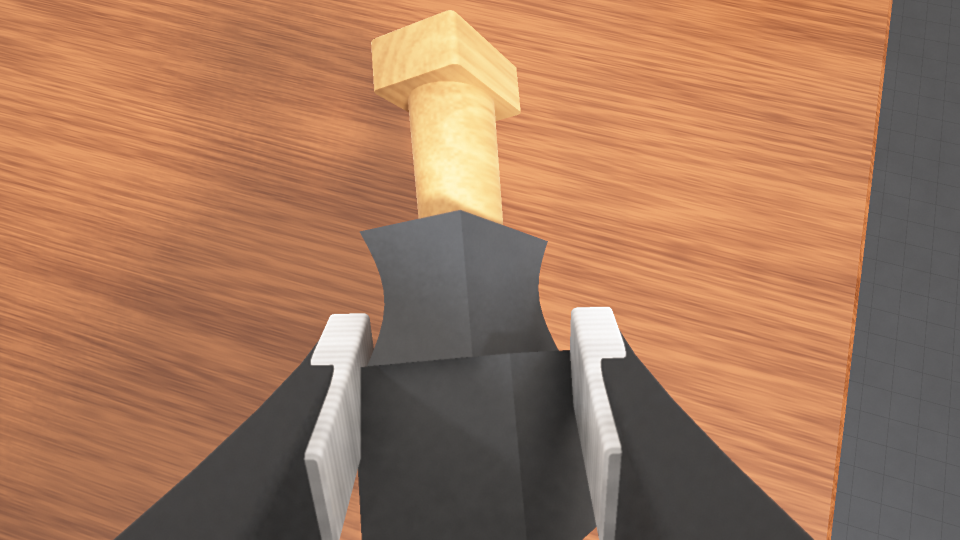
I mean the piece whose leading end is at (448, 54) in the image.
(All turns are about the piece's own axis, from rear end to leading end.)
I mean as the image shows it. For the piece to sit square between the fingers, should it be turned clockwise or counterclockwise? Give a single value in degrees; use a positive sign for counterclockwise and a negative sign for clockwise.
-26.0

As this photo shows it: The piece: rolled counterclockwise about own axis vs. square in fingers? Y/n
yes
